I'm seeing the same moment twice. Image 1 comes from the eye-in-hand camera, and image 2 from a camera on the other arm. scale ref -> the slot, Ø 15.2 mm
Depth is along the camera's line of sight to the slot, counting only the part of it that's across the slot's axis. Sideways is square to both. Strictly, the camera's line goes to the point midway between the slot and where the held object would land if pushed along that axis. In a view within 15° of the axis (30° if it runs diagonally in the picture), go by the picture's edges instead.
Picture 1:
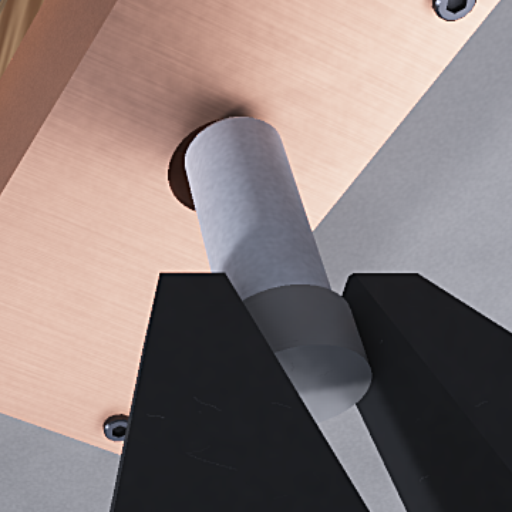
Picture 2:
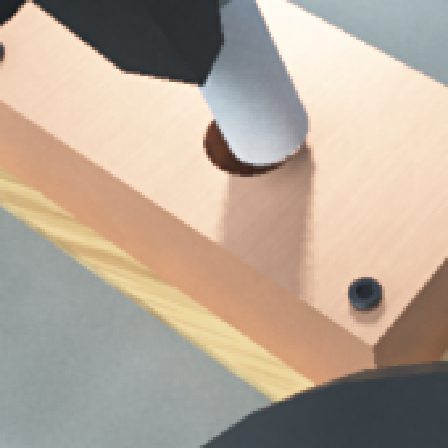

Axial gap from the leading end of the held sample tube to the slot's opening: 1.3 mm
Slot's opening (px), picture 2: (252, 137)
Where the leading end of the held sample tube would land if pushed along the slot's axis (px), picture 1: (229, 145)
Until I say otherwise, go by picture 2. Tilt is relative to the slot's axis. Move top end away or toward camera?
toward
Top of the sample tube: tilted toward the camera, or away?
Away
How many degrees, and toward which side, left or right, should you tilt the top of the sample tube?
10 degrees, right
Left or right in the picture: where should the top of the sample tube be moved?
Right
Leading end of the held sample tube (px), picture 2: (272, 136)
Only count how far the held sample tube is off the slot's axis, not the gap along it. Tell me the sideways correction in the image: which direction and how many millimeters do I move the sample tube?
Left, 3.0 mm
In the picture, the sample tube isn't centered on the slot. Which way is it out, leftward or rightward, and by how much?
Rightward, 3.0 mm
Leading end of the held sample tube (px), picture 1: (231, 150)
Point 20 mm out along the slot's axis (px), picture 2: (232, 48)
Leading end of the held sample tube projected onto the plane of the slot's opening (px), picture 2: (273, 141)
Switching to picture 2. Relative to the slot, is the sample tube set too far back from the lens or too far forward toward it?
Too far forward toward the lens, 1.7 mm.
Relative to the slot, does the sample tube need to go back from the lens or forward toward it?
Back from the lens, 1.7 mm.
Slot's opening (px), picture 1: (223, 167)
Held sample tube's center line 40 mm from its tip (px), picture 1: (299, 384)
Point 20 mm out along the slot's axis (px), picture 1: (260, 248)
